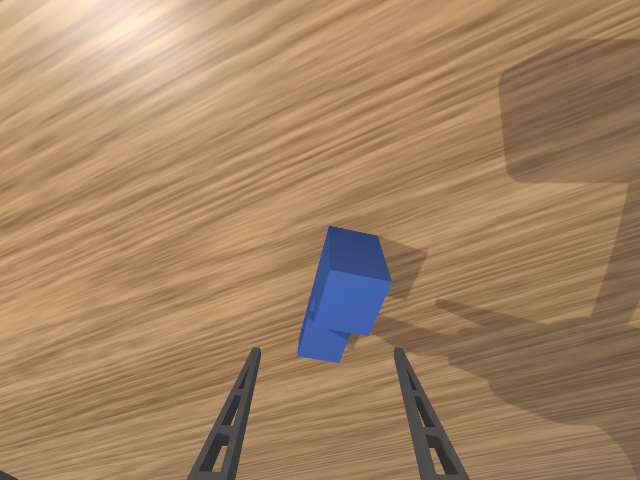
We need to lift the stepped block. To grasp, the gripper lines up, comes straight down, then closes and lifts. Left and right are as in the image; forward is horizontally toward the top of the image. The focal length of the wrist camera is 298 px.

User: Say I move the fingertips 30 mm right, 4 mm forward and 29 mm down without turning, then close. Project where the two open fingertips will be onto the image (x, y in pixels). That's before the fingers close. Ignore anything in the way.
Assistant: [329, 299] and [443, 299]

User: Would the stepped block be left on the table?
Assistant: Yes

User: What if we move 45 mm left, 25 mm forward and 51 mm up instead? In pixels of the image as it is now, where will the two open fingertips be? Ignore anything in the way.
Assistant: [31, 449] and [262, 451]

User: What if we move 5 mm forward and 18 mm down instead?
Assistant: [266, 314] and [387, 314]

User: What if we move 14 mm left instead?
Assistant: [229, 350] and [362, 351]

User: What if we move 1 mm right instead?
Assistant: [263, 351] and [397, 351]

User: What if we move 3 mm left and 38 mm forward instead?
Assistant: [242, 282] and [398, 281]

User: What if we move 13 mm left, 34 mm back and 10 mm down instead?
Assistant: [246, 379] and [357, 379]

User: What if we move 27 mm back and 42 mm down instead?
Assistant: [278, 324] and [374, 324]

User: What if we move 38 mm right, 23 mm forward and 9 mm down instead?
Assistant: [349, 299] and [488, 299]
